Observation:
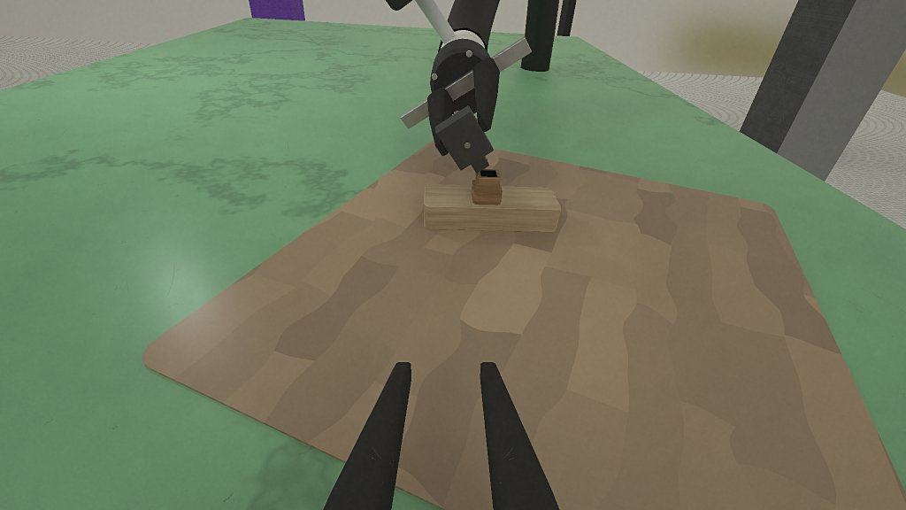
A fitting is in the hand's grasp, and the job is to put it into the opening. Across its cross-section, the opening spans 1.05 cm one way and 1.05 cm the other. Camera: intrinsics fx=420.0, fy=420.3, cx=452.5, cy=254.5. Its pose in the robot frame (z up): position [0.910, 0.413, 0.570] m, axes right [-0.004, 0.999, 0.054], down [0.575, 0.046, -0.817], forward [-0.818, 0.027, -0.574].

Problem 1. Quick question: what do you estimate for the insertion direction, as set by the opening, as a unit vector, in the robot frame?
[0.00, 0.00, -1.00]

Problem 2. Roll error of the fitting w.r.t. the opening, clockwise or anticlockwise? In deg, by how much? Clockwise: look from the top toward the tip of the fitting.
Can't tell exactly from this view: somewhere between 7° clockwise and 24° anticlockwise. I'd look again from closer, or from another side.

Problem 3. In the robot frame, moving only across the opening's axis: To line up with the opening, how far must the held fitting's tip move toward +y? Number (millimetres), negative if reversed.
4.6

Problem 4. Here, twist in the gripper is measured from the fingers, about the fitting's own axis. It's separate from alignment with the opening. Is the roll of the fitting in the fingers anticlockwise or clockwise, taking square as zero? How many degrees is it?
Unclear from this view: somewhere between 15° clockwise and 17° anticlockwise. I'd look again from closer, or from another side.

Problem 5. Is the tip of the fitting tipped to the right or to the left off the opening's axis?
right

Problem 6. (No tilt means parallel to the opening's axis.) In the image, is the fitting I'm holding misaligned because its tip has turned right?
Yes

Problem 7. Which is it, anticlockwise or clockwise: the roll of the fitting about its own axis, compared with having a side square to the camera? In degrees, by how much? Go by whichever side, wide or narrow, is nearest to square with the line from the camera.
Can't tell exactly from this view: somewhere between 28° clockwise and 4° anticlockwise. A closer look or another angle would help.

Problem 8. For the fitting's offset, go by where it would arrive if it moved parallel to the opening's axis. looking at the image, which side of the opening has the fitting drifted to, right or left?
left

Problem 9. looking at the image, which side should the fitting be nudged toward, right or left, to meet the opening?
right

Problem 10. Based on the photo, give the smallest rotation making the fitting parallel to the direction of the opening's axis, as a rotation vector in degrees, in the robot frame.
[-35, -2, 0]

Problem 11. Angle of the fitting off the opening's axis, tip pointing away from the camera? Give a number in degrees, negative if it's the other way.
6

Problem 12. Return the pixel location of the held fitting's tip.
[482, 166]

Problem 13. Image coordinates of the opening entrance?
[488, 173]

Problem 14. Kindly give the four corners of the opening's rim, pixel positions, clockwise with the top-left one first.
[479, 169], [495, 170], [497, 176], [481, 176]

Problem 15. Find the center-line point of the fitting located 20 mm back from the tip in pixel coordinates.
[466, 142]

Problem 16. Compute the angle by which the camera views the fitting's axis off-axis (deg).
67°

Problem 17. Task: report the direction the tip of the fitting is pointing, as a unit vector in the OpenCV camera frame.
[0.53, 0.68, 0.51]

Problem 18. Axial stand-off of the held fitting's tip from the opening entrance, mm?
3.8 mm

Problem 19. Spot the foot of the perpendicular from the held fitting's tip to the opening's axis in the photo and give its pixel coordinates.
[489, 168]

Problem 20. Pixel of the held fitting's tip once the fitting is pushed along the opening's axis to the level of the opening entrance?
[481, 171]
